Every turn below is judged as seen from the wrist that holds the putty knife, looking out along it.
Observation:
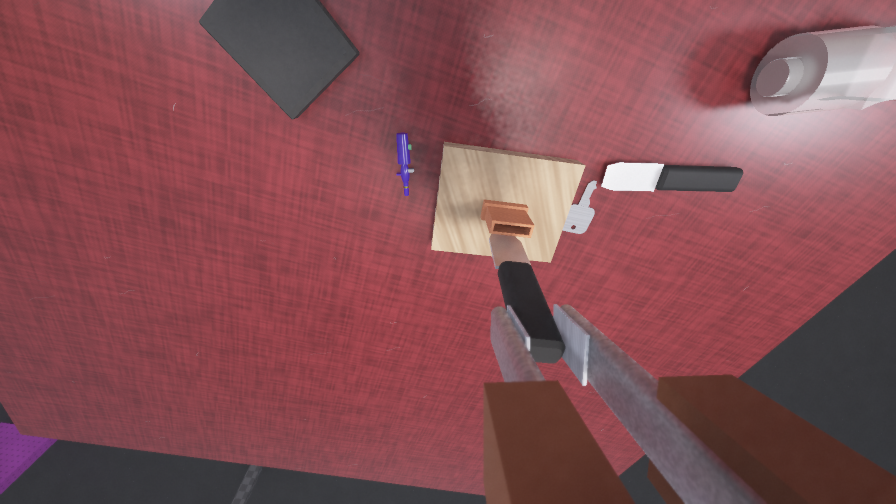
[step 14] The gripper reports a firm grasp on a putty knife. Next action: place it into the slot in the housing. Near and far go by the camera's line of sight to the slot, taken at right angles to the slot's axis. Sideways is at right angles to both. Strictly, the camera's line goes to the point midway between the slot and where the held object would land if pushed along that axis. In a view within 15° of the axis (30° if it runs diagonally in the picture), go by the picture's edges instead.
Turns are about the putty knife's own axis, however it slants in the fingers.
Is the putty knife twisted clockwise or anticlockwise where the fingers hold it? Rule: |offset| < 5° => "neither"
clockwise
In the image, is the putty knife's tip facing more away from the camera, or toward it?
away
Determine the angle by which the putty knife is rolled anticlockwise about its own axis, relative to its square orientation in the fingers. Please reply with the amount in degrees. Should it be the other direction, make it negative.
-8
